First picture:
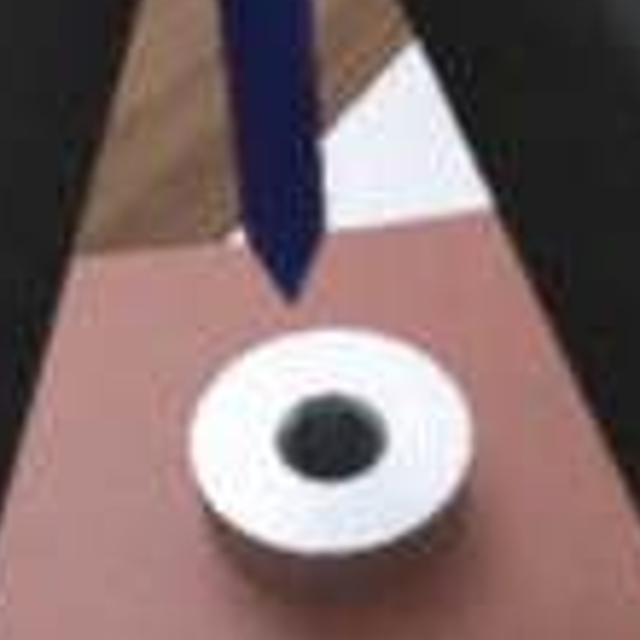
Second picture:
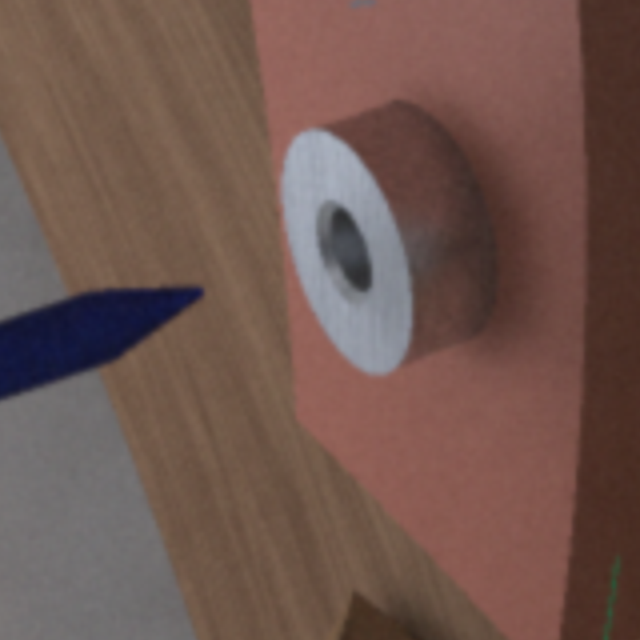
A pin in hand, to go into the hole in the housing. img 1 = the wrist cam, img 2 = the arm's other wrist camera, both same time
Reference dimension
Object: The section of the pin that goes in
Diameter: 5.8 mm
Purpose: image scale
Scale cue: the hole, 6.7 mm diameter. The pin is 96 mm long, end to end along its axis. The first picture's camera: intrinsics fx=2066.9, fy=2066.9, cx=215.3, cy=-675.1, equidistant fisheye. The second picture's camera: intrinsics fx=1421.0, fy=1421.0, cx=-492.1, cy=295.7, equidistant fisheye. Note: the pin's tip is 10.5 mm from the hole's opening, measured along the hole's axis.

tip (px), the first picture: (291, 301)
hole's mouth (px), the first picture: (331, 437)
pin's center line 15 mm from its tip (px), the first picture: (279, 160)
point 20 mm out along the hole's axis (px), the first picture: (319, 266)
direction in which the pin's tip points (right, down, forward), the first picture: [0.08, 0.90, 0.42]
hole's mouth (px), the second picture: (343, 253)
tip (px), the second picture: (202, 290)
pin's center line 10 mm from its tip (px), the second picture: (87, 331)
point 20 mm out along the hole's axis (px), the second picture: (114, 335)
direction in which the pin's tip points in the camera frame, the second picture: [0.95, -0.30, -0.11]
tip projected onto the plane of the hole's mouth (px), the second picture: (314, 250)
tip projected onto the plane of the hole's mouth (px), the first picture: (298, 387)
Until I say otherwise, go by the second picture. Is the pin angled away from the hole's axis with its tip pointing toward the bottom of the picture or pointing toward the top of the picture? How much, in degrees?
0 deg
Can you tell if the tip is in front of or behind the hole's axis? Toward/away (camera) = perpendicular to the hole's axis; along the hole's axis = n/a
behind
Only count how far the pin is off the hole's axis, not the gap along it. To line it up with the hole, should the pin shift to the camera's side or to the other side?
the camera's side
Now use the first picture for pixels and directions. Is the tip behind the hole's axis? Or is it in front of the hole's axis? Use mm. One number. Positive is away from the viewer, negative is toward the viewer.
5
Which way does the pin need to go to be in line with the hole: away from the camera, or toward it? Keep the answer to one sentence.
It needs to go toward the camera.
